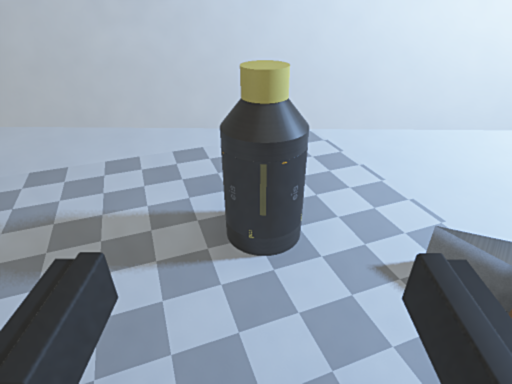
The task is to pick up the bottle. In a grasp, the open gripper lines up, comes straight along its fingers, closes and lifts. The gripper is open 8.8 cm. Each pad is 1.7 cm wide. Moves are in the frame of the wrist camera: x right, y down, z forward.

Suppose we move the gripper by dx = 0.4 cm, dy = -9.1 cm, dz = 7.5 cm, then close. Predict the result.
A finger catches its edge, and pushes it aside.

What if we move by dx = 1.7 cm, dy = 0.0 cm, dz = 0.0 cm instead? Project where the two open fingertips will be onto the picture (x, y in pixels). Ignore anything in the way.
[169, 275] and [465, 276]
